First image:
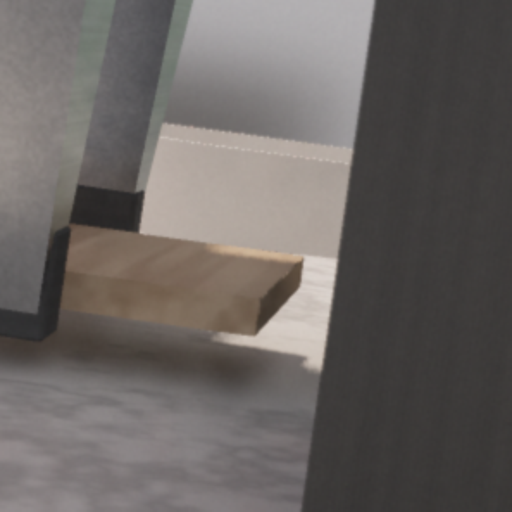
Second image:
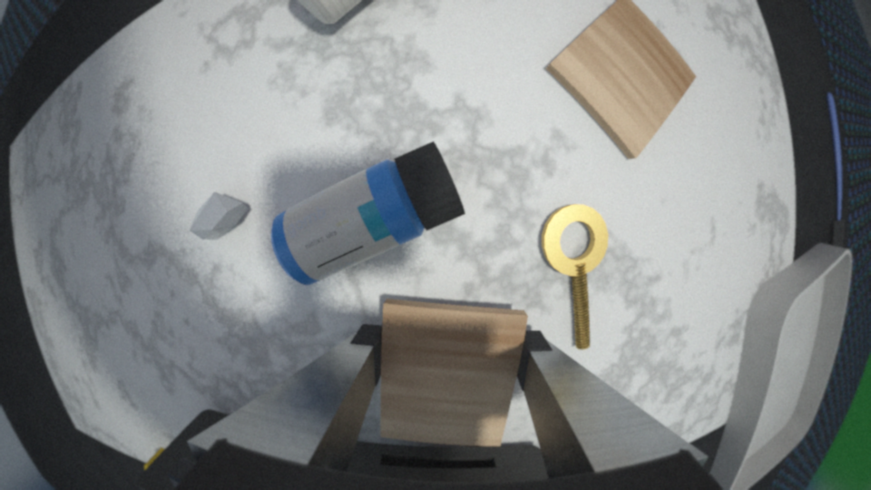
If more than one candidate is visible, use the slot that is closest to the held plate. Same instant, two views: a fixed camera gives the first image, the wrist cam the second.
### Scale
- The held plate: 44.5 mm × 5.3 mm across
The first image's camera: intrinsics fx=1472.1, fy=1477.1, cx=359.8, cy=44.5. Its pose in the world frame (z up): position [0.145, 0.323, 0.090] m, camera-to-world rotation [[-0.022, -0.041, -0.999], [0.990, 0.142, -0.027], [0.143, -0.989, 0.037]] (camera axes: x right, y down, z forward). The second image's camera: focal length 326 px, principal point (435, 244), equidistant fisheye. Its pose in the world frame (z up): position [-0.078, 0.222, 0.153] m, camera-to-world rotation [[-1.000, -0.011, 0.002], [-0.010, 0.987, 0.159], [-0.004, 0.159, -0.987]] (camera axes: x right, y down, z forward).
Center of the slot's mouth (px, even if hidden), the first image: (370, 305)
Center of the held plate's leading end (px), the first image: (282, 292)
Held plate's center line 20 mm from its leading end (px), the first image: (154, 274)
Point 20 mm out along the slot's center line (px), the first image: (240, 285)
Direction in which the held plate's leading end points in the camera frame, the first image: [0.99, 0.12, -0.10]
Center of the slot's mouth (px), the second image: (438, 462)
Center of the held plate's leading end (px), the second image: (440, 439)
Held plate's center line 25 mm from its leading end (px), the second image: (447, 386)
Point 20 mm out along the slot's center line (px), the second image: (440, 427)
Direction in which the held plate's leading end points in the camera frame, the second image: [-0.08, 0.99, 0.14]
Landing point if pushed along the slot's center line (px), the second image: (439, 462)
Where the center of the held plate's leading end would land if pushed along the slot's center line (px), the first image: (370, 306)
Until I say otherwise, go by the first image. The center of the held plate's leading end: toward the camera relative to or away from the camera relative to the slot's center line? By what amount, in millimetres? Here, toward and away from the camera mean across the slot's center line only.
0 mm
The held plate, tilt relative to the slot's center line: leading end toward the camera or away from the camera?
Toward
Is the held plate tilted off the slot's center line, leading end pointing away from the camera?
No
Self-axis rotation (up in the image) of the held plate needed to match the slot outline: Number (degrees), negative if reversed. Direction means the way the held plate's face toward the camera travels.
2
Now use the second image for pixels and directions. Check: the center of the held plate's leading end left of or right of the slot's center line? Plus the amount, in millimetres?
0 mm
